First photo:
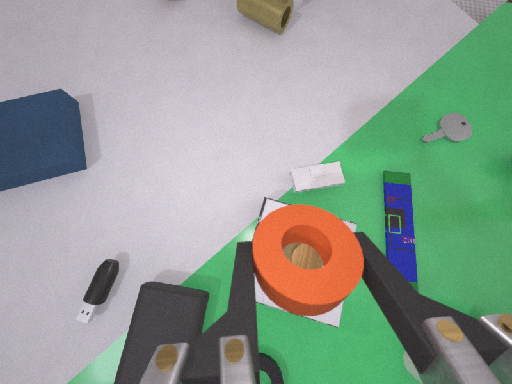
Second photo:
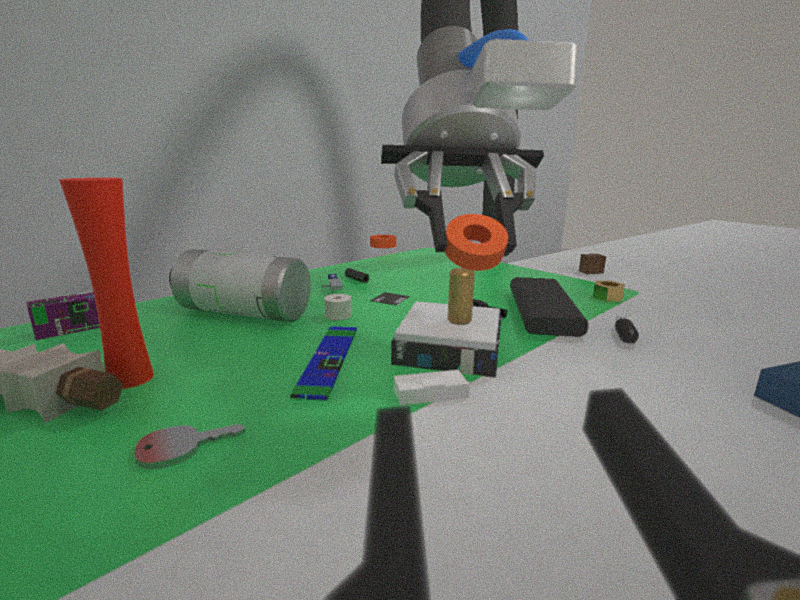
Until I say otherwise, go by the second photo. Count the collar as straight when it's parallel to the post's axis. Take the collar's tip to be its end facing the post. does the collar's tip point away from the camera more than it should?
yes
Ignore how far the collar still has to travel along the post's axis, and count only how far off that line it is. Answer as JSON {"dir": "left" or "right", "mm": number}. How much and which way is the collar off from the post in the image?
{"dir": "right", "mm": 6.3}
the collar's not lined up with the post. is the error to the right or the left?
to the right
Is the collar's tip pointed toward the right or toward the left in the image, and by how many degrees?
Toward the left, 7°
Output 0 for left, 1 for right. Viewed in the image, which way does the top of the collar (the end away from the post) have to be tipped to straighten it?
0
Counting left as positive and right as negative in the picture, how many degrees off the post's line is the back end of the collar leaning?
-7°
